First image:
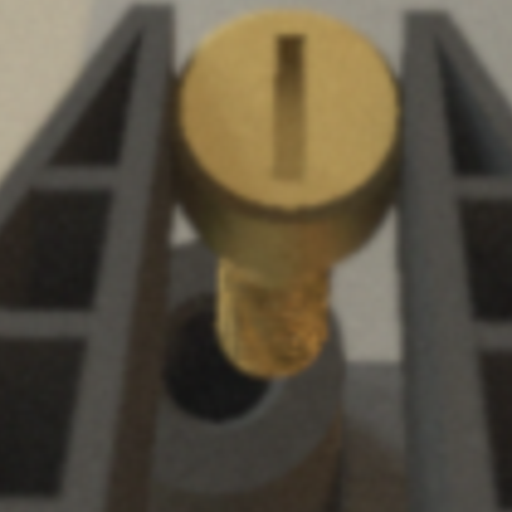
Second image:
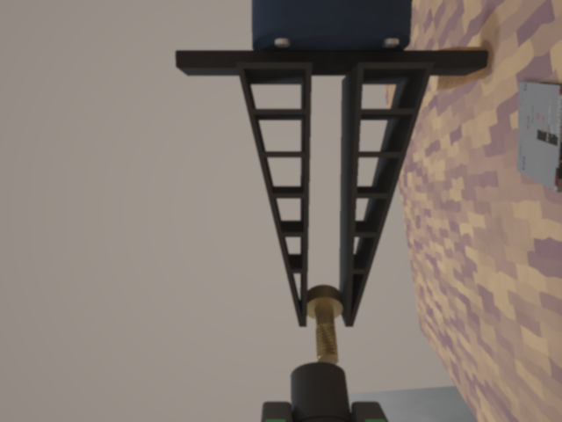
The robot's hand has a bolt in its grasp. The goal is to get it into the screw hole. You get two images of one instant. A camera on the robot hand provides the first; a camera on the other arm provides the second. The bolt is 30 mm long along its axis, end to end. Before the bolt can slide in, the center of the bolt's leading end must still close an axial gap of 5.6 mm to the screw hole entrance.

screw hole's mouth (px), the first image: (217, 359)
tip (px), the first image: (272, 326)
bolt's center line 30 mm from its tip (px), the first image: (289, 107)
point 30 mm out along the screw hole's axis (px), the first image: (212, 164)
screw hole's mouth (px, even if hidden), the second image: (317, 376)
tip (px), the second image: (327, 361)
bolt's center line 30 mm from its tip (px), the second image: (322, 295)
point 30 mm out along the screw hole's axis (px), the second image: (312, 304)
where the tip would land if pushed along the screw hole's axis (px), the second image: (329, 376)
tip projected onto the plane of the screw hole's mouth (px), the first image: (272, 358)
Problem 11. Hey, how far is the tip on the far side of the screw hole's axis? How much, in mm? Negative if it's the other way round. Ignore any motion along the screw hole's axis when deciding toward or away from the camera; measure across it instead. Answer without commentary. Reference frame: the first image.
0
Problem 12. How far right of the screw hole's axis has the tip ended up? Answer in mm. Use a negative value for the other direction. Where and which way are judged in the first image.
4
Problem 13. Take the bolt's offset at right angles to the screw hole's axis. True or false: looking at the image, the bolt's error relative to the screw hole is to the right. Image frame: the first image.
True
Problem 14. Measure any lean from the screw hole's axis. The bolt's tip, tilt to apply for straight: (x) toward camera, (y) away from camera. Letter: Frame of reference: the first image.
y
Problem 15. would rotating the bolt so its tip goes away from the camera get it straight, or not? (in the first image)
yes
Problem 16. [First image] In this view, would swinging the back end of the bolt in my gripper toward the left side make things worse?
No
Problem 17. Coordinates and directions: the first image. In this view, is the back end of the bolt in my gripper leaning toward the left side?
No
